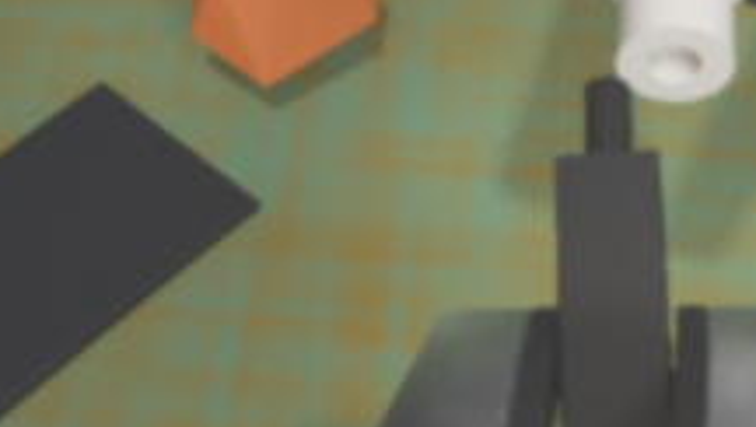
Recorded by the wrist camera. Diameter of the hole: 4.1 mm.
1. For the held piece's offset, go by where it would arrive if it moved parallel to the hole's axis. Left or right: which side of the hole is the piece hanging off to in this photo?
left

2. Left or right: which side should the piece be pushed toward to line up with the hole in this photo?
right

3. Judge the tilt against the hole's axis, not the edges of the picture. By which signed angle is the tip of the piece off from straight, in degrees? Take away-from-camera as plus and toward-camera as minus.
-8°

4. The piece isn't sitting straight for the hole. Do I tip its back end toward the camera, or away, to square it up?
Toward

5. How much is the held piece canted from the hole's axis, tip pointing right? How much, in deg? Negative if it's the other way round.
-4

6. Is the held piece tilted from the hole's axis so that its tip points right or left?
left

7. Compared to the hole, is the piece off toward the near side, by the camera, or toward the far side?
Toward the far side, 1.4 mm.

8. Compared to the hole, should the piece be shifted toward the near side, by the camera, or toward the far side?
Toward the near side, 1.4 mm.
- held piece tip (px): (607, 87)
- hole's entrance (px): (675, 65)
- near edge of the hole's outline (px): (676, 48)
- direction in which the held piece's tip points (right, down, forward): [-0.06, -0.92, 0.38]
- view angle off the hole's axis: 51°
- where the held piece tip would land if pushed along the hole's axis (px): (608, 74)
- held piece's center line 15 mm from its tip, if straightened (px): (599, 249)
